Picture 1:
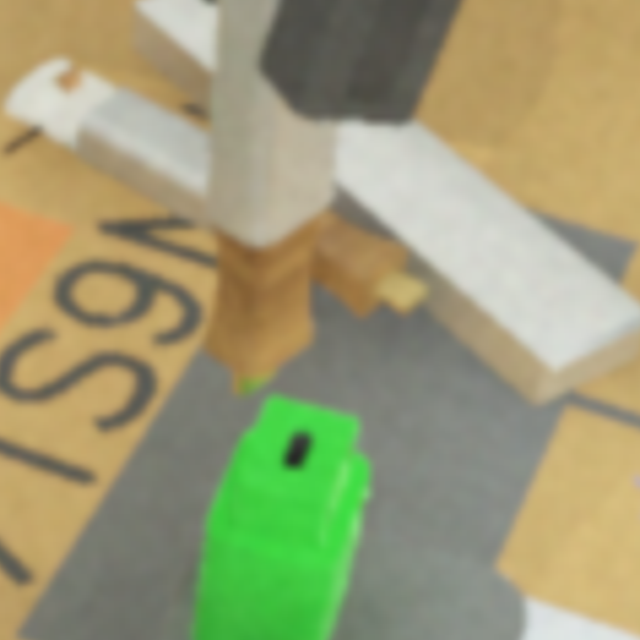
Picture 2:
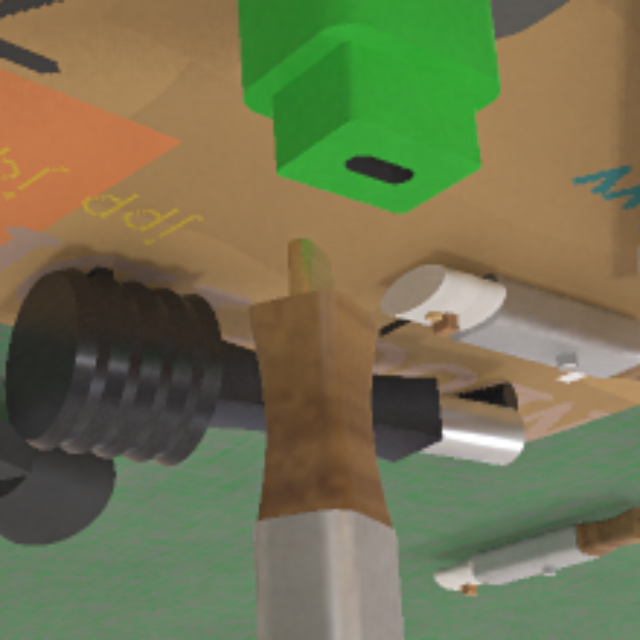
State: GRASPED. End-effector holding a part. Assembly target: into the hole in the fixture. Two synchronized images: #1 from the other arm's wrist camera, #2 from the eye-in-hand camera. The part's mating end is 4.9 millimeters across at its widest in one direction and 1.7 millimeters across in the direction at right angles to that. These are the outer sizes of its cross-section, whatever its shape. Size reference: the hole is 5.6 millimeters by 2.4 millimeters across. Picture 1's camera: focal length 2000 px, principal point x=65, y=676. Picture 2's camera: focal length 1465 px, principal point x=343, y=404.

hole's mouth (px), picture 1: x=298, y=450
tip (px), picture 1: x=253, y=381
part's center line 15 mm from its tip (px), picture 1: x=264, y=250
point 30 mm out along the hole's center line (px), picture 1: x=345, y=179
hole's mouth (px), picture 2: x=379, y=169
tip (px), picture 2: x=309, y=250
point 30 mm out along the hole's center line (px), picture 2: x=418, y=594
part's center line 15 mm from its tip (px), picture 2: x=321, y=457
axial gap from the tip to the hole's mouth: 4.5 mm
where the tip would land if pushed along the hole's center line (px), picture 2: x=305, y=193
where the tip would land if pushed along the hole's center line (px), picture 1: x=248, y=418
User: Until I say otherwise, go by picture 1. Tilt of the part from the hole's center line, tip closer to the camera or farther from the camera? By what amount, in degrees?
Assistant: 1° farther
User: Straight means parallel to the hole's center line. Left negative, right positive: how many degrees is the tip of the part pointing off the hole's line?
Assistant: 3°
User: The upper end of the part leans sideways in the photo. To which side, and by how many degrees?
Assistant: Left, 3°
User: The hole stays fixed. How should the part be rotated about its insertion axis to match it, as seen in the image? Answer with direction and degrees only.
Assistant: counterclockwise 27 degrees
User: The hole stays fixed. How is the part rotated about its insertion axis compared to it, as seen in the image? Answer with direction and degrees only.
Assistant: clockwise 27 degrees
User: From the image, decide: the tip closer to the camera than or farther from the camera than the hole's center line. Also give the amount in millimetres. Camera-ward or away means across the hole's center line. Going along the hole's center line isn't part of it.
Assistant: 3.2 mm farther
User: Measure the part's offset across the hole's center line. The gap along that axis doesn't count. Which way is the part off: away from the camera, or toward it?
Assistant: away
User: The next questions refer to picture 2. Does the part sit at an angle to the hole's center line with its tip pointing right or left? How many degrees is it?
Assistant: 1° right
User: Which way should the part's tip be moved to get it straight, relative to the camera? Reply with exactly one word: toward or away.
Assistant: away
